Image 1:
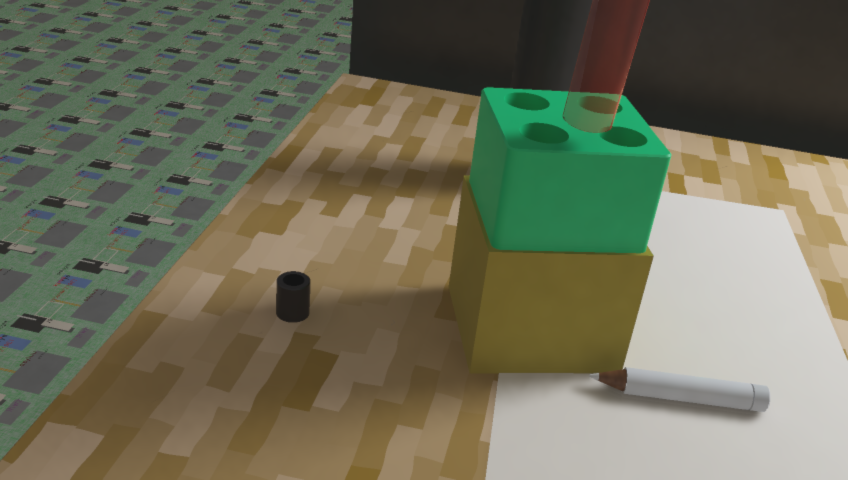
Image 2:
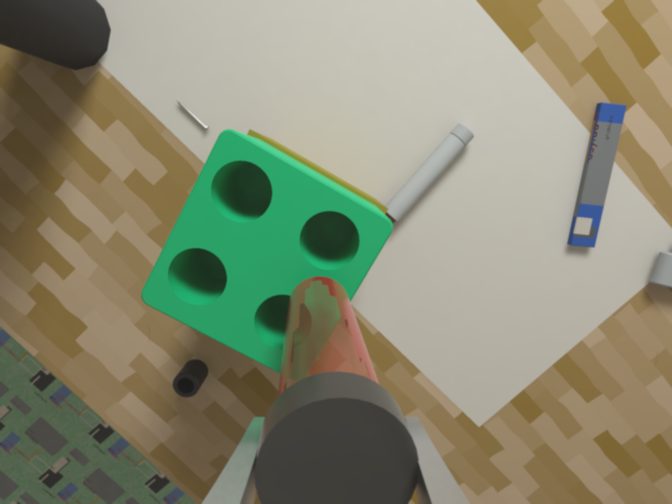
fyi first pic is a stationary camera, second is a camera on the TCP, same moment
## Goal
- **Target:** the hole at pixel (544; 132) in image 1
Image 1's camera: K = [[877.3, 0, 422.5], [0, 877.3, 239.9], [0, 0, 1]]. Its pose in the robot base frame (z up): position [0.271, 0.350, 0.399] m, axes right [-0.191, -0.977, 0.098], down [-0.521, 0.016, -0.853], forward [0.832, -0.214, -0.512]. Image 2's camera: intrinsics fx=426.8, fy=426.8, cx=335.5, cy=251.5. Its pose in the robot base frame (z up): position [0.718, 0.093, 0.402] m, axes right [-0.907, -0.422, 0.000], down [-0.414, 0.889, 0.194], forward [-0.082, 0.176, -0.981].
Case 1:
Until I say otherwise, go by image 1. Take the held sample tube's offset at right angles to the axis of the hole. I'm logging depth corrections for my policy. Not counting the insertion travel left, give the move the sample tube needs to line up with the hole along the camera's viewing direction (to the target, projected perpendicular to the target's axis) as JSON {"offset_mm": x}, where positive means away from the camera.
{"offset_mm": 2.8}
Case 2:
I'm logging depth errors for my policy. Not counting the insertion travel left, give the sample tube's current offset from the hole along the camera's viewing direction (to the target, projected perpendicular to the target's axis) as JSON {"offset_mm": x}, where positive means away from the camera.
{"offset_mm": -2.8}
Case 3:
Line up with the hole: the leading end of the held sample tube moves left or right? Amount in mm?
22.4 mm left
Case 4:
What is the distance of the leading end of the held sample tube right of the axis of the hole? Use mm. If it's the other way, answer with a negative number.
+22.4
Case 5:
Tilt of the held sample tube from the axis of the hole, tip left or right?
left
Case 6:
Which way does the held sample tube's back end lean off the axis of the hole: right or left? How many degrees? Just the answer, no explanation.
3.5 degrees right
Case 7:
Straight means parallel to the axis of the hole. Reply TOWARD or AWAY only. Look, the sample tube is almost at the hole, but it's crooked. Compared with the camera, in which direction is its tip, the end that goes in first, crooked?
AWAY
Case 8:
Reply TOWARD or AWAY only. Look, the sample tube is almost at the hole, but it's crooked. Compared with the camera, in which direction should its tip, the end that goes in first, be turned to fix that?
TOWARD
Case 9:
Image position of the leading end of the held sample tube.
(586, 122)
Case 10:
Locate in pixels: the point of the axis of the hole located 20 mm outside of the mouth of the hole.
(550, 100)
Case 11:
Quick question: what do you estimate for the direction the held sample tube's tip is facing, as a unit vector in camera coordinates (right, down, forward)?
[-0.15, 0.82, 0.55]
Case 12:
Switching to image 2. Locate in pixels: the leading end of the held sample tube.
(319, 305)
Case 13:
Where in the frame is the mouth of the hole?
(283, 322)
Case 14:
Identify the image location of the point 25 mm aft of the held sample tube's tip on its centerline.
(321, 324)
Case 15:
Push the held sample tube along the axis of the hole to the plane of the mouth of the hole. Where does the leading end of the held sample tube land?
(320, 297)
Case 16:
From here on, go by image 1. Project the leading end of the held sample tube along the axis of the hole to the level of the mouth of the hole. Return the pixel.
(582, 141)
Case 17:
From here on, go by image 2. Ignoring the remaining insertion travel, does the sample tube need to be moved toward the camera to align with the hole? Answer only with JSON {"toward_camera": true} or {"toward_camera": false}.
{"toward_camera": false}
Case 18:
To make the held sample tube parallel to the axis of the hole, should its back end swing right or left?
left
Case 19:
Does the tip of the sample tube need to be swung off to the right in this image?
Yes.
